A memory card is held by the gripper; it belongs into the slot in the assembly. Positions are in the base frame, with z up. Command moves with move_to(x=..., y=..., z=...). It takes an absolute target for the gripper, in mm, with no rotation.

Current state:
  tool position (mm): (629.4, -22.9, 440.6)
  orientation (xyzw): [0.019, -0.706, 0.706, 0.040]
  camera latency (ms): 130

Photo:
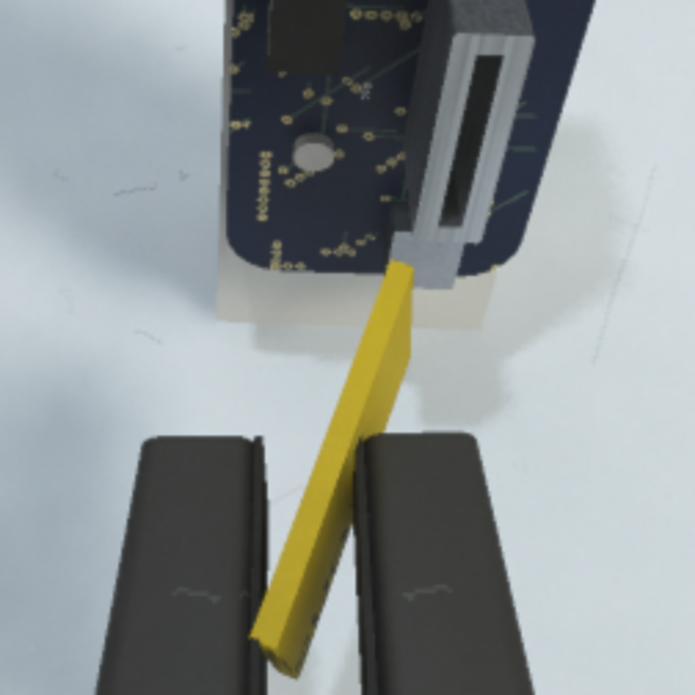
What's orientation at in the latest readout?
[0.019, -0.706, 0.706, 0.040]

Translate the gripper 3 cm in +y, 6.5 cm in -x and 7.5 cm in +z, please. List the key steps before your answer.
Now at (629.4, -22.9, 440.6)
Move by (-65.0, 30.0, 75.0)
x: 629.4 - 65.0 = 564.4
y: -22.9 + 30.0 = 7.1
z: 440.6 + 75.0 = 515.6
Answer: move_to(x=564.4, y=7.1, z=515.6)
